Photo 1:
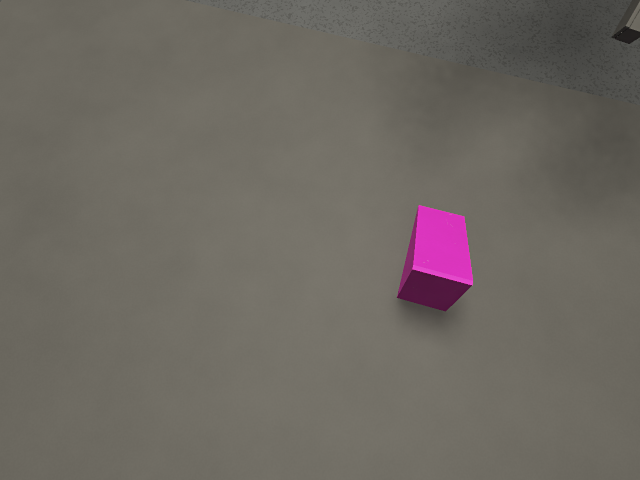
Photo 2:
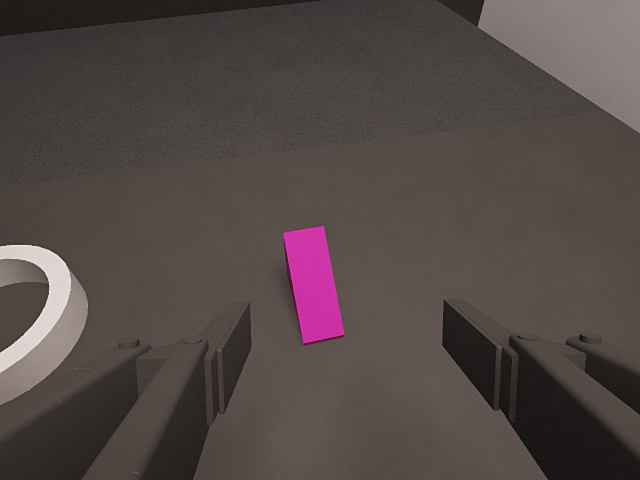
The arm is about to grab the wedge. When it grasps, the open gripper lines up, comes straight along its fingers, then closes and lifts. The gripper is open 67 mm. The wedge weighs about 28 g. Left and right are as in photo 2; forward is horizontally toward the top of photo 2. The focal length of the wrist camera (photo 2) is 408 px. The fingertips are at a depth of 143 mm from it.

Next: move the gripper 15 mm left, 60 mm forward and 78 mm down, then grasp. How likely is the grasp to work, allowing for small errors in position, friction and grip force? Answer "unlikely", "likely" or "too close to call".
too close to call
